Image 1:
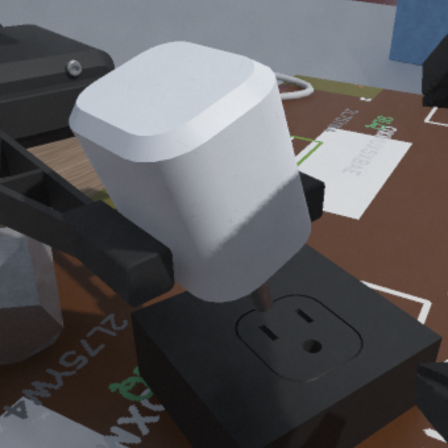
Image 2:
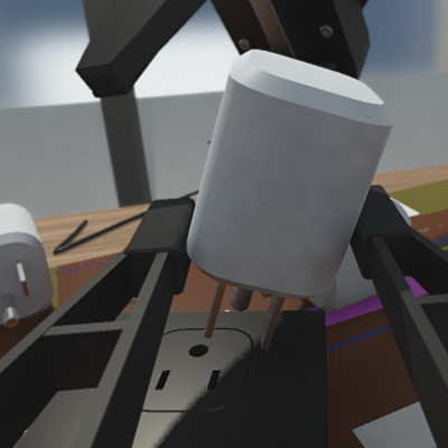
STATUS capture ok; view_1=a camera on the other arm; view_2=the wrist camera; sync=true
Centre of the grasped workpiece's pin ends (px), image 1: [248, 295]
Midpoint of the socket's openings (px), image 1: [298, 334]
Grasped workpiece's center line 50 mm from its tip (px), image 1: [180, 127]
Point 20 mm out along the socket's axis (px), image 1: [303, 274]
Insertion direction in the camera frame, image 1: [-0.03, 0.84, 0.55]
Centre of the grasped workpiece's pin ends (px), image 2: [237, 321]
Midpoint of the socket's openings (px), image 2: [193, 365]
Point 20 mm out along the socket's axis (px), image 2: [183, 297]
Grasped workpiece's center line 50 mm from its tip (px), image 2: [299, 119]
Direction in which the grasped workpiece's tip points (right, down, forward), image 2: [-0.29, 0.90, 0.33]
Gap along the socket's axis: 16.4 mm
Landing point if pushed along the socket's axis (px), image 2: [243, 378]
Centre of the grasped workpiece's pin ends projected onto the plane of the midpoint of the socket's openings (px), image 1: [247, 343]
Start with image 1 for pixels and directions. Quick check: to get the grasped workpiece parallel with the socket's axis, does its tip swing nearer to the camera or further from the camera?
Nearer
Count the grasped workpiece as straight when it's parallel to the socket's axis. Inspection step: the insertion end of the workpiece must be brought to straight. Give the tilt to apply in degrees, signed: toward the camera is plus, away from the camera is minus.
13°
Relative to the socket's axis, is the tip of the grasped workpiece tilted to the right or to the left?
Right
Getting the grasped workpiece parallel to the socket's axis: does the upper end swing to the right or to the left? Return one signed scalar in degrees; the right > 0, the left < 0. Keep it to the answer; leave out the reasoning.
15
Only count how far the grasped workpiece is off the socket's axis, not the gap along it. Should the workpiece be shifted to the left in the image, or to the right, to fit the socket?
It should be shifted to the right.
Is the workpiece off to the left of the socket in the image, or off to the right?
It's off to the left.
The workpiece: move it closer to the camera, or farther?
Farther
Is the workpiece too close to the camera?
Yes.
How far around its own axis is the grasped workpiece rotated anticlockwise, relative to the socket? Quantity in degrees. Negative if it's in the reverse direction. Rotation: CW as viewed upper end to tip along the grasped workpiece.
7
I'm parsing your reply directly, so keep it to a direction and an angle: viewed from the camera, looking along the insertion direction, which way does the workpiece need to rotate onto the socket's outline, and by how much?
clockwise 7°
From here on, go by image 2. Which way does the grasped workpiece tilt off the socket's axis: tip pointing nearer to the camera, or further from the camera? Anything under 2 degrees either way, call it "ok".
Further
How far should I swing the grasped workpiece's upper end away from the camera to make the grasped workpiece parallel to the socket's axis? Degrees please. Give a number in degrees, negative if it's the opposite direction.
5
